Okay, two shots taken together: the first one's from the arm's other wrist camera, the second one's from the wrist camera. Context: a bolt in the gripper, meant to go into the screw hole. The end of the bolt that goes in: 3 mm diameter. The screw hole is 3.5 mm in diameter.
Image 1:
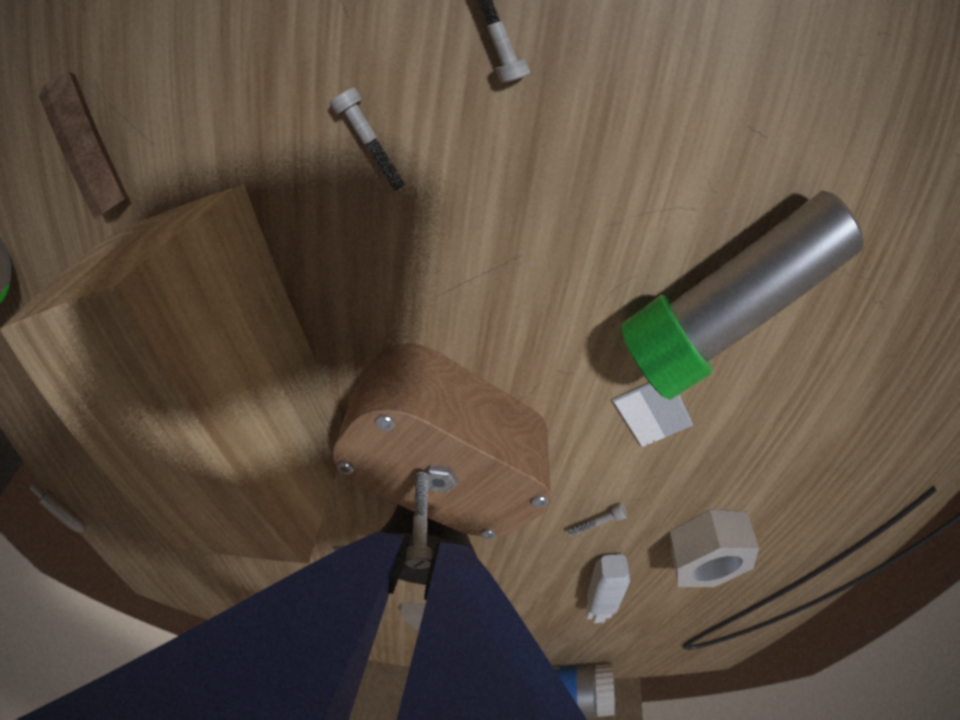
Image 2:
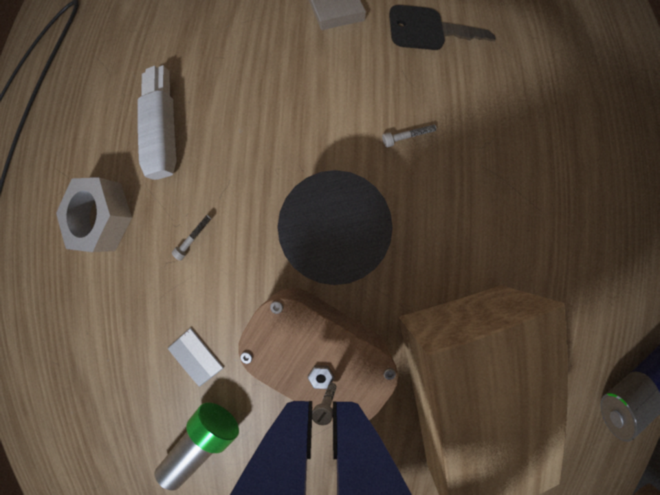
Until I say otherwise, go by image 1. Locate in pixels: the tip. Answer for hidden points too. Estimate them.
x=421, y=475
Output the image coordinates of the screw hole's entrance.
x=438, y=483
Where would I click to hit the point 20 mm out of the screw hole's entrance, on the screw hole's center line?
x=427, y=557
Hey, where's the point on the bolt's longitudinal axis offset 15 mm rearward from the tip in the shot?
x=419, y=532
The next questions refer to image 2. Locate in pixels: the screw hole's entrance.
x=320, y=378
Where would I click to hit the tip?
x=332, y=386
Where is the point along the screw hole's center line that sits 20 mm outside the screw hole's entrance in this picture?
x=316, y=407
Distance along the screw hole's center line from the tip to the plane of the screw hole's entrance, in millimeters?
0.3 mm
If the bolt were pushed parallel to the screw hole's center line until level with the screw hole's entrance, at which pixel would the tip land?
x=332, y=386
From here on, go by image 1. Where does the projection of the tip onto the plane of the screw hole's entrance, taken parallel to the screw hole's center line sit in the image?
x=422, y=474
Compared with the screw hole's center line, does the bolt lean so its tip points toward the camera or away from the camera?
Toward
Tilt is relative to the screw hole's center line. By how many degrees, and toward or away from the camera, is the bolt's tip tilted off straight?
2.1 degrees, toward the camera.
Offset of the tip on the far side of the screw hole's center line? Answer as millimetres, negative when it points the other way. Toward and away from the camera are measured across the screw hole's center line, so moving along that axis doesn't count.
-2.3
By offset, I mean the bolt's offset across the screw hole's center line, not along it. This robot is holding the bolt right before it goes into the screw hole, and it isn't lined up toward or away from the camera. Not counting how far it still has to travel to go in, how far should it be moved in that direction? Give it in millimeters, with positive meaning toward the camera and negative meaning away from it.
-2.3 mm
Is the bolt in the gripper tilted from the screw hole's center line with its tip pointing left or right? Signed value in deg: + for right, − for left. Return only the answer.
-6.3
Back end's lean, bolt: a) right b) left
a
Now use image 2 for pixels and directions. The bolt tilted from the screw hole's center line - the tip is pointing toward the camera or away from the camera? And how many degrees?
2.1° away
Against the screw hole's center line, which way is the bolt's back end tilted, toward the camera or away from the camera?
Toward
